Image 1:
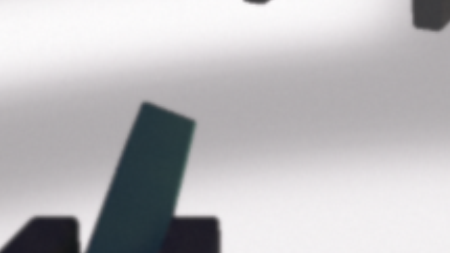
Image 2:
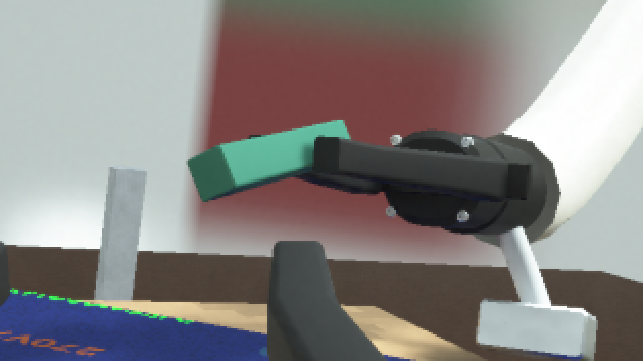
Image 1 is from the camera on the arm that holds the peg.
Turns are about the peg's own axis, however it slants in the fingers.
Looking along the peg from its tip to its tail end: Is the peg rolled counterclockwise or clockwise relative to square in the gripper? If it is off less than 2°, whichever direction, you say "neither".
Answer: counterclockwise
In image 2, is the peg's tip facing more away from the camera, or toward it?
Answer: toward
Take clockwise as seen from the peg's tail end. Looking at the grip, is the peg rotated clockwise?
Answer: yes
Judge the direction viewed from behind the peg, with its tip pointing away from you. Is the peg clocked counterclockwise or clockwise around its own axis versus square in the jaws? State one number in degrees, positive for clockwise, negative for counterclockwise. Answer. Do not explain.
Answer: +24
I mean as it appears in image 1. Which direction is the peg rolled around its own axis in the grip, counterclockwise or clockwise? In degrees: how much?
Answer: 24° clockwise
